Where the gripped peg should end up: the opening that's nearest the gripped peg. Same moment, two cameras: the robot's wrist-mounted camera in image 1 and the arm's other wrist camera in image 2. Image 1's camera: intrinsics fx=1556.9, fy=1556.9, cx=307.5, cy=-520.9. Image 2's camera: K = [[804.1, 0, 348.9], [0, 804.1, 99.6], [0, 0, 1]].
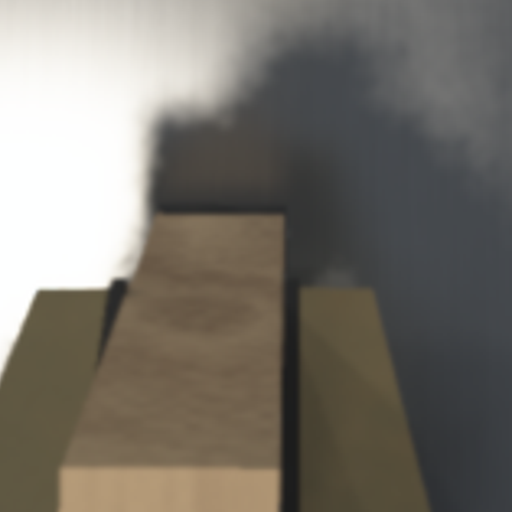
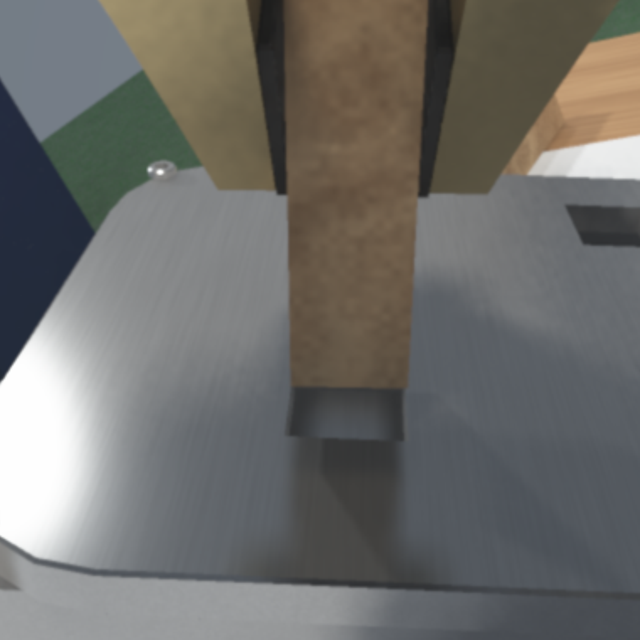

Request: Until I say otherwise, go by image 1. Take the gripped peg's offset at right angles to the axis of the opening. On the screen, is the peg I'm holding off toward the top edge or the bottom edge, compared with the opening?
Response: top
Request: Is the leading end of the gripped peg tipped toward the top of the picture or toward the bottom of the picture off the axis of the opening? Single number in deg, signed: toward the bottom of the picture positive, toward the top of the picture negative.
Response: -1
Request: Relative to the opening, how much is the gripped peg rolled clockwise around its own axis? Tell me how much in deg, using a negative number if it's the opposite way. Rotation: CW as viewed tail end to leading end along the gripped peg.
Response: -1
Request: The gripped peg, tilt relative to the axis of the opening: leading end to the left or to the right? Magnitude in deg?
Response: right, 1°
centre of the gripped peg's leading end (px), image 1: (218, 284)
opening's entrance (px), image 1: (220, 277)
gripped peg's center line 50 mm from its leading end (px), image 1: (185, 478)
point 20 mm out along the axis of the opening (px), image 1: (213, 330)
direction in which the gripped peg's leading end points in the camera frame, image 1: [-0.01, 0.23, 0.97]
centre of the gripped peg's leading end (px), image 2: (349, 348)
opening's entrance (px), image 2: (348, 395)
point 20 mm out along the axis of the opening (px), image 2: (352, 252)
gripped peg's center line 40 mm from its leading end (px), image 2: (355, 26)
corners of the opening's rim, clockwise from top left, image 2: (295, 355), (403, 359), (408, 441), (284, 436)
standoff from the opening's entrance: 6.3 mm
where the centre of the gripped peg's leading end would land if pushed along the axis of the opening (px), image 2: (348, 391)
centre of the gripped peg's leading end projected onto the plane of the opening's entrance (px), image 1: (220, 269)
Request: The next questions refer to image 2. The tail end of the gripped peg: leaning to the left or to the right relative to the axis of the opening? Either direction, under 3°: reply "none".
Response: none
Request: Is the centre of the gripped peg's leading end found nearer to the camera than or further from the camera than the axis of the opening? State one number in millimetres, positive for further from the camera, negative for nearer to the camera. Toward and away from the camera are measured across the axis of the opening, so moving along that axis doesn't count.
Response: +0.7
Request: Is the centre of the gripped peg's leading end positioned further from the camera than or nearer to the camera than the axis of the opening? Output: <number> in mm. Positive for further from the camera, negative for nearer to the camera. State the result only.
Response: +0.7
